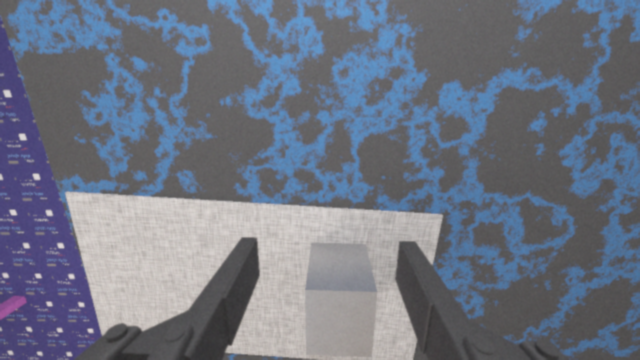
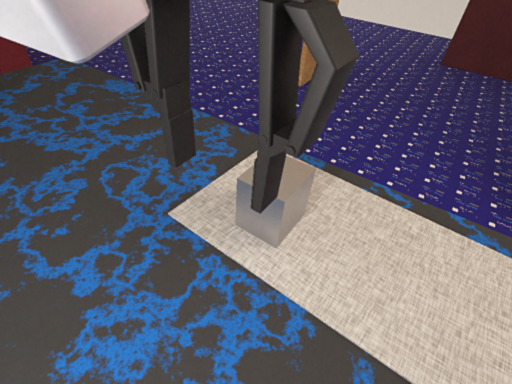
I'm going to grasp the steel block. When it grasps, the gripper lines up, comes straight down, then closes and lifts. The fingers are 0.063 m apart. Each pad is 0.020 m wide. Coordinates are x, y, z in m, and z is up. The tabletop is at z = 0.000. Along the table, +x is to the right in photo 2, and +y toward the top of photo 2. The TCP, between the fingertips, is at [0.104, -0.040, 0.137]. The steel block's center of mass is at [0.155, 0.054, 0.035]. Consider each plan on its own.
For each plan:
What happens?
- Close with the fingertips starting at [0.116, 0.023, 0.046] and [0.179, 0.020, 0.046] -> It slips out of the fingers as they lift.
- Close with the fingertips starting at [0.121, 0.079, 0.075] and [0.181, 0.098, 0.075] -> The fingers miss it, and close on air.
